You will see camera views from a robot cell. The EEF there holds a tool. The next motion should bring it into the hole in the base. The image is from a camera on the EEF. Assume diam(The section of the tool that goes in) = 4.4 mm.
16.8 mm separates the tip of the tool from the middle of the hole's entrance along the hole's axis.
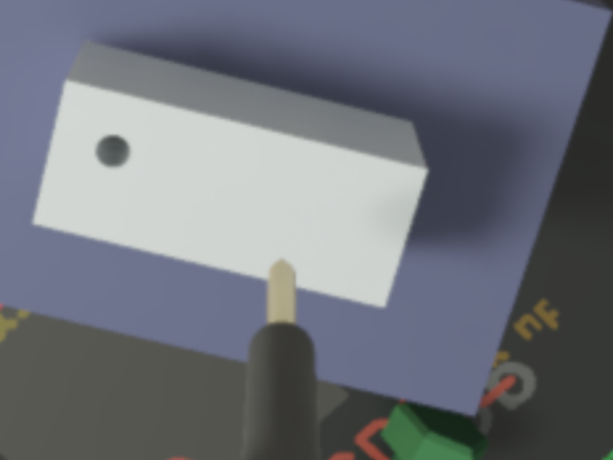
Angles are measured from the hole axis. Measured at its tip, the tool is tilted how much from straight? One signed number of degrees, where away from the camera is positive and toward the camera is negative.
+3°

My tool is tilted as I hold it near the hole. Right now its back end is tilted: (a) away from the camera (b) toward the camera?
b

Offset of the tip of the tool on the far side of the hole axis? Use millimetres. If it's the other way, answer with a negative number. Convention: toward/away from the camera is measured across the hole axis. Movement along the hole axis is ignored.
9

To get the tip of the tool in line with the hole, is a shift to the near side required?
yes

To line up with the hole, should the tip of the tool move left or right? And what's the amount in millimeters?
30 mm left

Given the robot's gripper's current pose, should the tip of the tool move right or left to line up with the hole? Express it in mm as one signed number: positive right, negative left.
-30
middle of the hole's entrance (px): [112, 151]
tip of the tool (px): [281, 259]
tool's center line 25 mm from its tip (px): [281, 318]
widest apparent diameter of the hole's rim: 36 px
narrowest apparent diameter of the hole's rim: 34 px
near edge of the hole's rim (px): [114, 134]
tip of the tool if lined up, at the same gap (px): [103, 185]
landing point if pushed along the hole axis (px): [280, 221]
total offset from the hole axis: 31 mm
